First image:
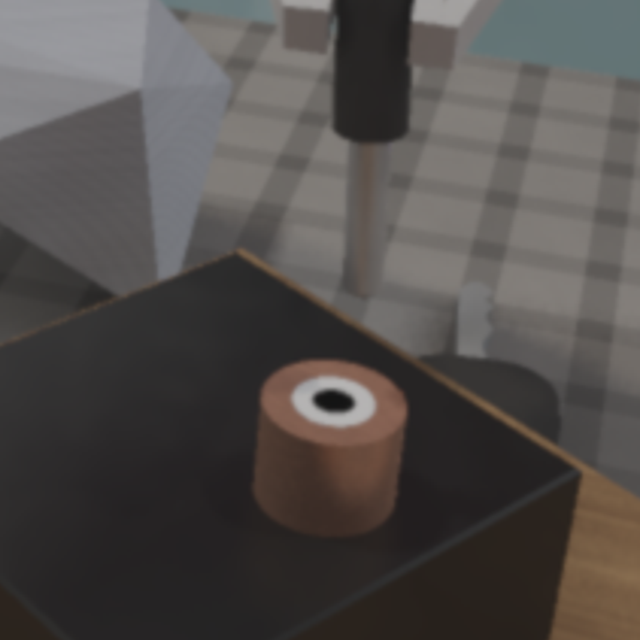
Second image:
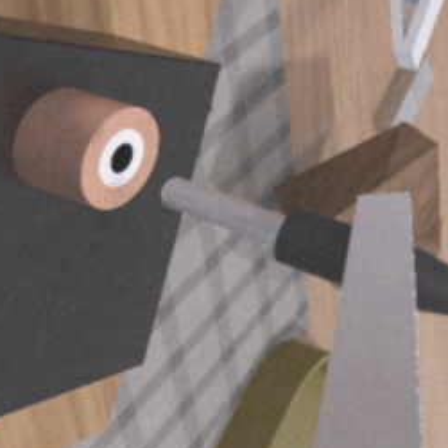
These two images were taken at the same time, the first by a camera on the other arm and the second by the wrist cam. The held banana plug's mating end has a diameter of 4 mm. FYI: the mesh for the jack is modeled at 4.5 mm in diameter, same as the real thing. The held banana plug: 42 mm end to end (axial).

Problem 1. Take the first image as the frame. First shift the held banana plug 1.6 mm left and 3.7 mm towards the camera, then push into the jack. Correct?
Not yet. Tilt the held banana plug's tail end 3 deg right, pivoting on its tip. Then make that move, and slide it straight in.
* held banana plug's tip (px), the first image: [362, 290]
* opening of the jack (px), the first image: [333, 401]
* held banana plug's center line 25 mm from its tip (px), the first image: [373, 58]
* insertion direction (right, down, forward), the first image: [-0.04, 0.88, 0.48]
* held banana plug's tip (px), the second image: [168, 190]
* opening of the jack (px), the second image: [121, 158]
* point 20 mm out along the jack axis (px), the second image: [246, 197]
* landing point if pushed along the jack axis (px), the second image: [99, 168]
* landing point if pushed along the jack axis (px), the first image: [351, 382]

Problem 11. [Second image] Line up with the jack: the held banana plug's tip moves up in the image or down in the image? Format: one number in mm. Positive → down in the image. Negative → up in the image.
-2.1
